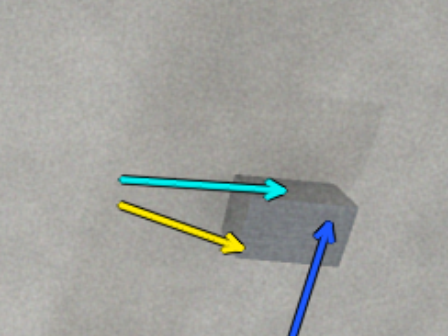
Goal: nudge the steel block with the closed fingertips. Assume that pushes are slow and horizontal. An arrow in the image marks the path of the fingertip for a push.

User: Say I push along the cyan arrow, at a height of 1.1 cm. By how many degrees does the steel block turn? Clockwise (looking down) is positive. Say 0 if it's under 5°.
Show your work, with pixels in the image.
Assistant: The push goes from (122, 179) to (282, 190).
In the image, it goes mostly right.
The center of mass is at (285, 219).
The push's line passes above the center of mass.
Pushing right, above the center of mass, turns it clockwise.
Answer: 28
